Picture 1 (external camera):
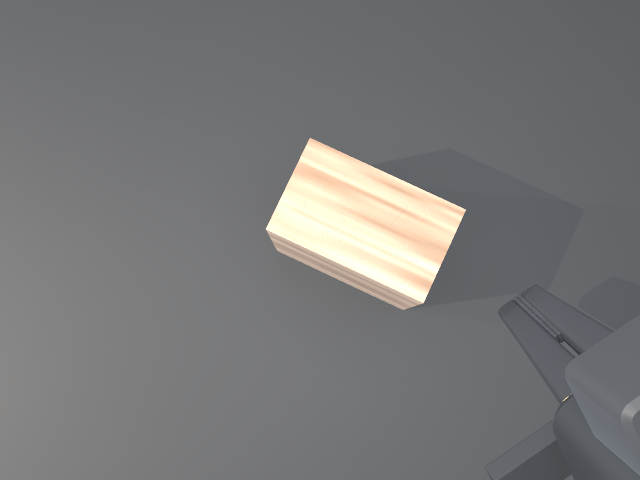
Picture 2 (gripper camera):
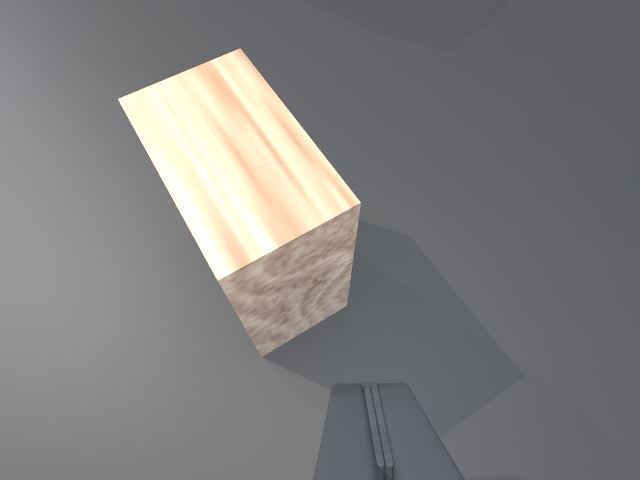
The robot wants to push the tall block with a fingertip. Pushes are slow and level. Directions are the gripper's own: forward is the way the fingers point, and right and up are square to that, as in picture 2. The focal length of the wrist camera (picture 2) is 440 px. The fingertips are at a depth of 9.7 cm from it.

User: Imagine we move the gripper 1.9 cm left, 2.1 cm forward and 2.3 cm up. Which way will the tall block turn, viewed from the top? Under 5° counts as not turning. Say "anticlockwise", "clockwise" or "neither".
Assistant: neither

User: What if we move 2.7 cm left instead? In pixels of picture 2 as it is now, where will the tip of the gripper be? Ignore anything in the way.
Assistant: (244, 392)

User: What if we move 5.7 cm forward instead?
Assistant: (351, 291)
